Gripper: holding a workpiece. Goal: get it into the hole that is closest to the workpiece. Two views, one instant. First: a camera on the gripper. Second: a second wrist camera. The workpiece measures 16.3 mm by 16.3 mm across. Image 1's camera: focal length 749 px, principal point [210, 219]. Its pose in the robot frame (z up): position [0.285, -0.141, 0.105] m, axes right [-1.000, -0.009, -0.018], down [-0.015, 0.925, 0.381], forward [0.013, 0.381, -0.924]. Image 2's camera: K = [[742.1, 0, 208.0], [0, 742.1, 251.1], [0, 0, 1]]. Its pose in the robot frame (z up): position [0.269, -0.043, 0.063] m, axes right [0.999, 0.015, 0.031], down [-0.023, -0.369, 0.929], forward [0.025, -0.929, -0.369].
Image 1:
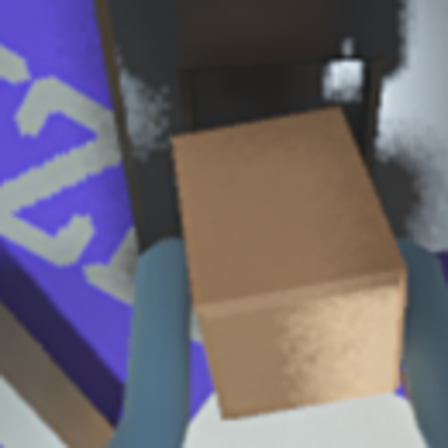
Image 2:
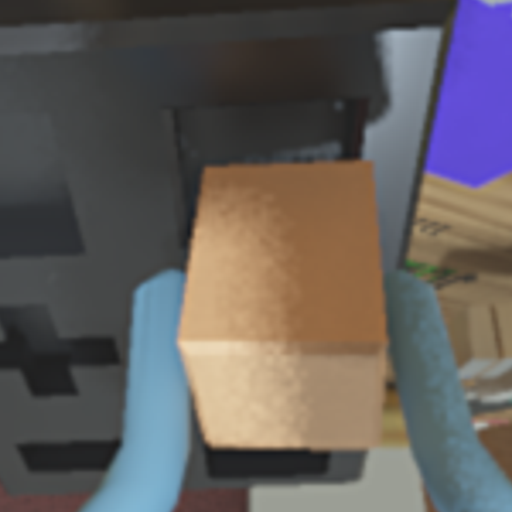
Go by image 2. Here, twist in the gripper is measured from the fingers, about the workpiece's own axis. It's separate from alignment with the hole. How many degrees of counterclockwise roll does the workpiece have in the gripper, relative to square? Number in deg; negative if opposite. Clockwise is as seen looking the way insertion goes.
8
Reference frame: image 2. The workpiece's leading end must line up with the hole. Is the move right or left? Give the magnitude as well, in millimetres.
2.4 mm left
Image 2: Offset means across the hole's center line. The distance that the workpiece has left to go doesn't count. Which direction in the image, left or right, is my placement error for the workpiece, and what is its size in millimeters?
Right, 2.4 mm
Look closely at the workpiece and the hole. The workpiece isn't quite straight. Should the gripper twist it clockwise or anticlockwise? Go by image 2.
clockwise
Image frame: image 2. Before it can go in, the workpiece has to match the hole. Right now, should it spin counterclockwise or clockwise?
clockwise
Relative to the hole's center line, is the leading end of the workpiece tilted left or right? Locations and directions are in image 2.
Right
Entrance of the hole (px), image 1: [281, 146]
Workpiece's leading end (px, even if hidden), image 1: [262, 180]
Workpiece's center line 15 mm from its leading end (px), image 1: [289, 288]
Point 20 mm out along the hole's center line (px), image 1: [297, 280]
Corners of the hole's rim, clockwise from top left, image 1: [188, 77], [376, 66], [362, 206], [201, 214]
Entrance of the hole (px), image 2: [265, 179]
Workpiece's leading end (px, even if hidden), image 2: [292, 218]
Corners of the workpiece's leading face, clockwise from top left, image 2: [214, 167], [364, 161], [362, 263], [231, 265]
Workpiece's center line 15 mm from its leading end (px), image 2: [288, 331]
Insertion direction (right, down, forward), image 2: [-0.01, -0.74, 0.67]
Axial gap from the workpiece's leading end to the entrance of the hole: 6.0 mm
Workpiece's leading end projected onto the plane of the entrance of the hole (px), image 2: [287, 180]
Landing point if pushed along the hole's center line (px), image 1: [259, 145]
